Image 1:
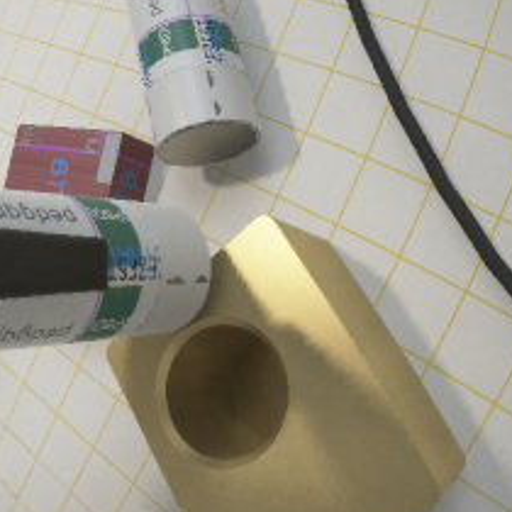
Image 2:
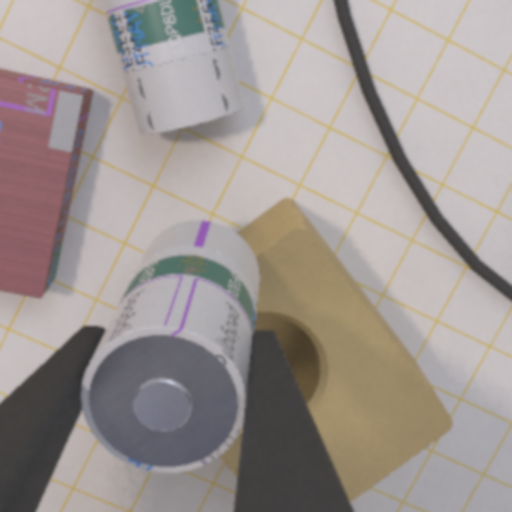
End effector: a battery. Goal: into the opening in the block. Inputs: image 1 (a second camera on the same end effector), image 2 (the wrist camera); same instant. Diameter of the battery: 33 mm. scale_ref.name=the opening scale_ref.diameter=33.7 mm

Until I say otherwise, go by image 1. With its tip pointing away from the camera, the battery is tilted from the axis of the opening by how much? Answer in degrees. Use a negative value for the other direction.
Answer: -5
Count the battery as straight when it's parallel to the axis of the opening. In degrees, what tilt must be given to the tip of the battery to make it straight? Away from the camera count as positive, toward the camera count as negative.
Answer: +5°
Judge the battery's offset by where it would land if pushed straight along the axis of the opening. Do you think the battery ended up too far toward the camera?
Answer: No
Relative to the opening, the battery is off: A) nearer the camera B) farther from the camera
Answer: B
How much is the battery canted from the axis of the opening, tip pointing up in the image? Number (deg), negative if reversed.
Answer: 6
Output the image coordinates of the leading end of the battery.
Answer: [160, 268]
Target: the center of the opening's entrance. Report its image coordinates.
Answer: [218, 392]
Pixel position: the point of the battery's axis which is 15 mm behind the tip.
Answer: [119, 268]
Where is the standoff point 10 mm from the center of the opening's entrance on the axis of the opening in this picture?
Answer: [196, 395]
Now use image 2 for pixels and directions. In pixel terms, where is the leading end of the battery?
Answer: [200, 275]
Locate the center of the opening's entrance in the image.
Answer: [263, 374]
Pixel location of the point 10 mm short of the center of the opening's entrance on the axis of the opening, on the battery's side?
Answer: [265, 390]
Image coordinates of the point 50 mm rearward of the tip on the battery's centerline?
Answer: [171, 372]
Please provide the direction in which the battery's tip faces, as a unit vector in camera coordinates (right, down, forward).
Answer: [0.02, -0.25, 0.97]
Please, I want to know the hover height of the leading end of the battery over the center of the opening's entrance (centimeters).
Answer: 0.2 cm
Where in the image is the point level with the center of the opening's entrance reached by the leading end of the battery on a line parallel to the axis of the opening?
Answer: [200, 273]
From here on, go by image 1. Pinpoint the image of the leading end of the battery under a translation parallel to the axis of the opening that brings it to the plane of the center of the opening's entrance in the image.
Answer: [165, 269]
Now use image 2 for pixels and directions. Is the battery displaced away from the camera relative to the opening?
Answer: No
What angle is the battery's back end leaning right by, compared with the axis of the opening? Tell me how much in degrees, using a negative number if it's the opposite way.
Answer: -6
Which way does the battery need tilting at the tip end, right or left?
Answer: Left
